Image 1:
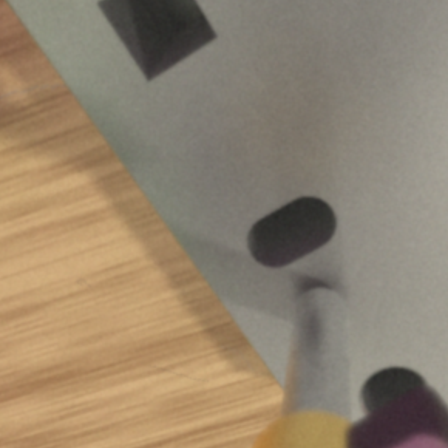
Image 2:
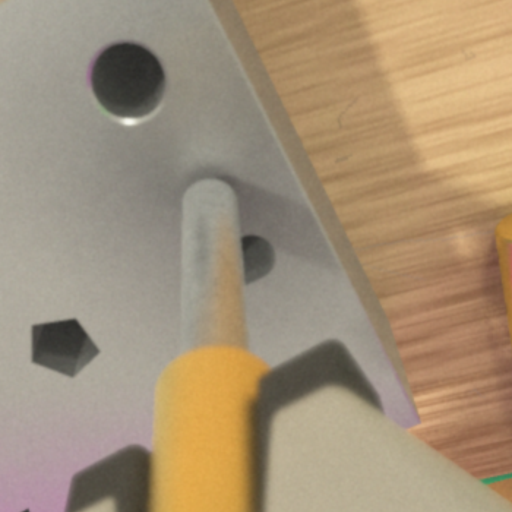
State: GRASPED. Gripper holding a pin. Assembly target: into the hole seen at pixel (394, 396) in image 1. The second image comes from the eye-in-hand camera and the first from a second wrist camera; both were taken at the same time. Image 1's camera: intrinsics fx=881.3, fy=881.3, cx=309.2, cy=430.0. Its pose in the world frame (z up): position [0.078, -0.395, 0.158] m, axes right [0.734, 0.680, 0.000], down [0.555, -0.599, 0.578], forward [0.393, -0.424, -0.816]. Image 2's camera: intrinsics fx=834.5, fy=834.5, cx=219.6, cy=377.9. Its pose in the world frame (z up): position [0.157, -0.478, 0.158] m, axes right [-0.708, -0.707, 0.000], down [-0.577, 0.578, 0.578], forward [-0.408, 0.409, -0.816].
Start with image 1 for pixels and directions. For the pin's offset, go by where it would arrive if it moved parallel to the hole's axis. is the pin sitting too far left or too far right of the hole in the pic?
too far left
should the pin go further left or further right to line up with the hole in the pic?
further right
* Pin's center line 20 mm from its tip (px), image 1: x=318, y=372
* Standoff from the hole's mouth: 2.8 mm
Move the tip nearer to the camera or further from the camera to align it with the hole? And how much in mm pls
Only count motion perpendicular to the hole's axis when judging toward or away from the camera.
18.0 mm further
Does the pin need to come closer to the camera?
No.
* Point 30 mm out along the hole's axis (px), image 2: x=104, y=159
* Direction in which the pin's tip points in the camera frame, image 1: [0.03, -0.50, 0.87]
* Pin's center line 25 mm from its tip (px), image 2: x=213, y=299
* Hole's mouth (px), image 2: x=128, y=82
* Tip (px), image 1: x=321, y=314
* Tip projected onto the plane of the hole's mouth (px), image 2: x=210, y=196
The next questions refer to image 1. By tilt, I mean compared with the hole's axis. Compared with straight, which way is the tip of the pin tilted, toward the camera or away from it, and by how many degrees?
Away from the camera, 6°
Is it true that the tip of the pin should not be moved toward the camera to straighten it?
No
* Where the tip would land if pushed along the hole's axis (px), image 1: x=320, y=305
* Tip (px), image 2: x=210, y=203
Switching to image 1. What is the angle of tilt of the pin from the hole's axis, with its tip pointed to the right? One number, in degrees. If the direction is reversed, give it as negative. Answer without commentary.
1
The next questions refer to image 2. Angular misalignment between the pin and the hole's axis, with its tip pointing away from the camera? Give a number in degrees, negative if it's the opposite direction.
-5
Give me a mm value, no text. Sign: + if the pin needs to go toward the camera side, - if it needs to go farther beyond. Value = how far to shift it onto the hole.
15.0
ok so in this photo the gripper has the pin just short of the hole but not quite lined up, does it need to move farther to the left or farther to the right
farther to the left
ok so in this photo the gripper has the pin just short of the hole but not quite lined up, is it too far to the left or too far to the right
too far to the right
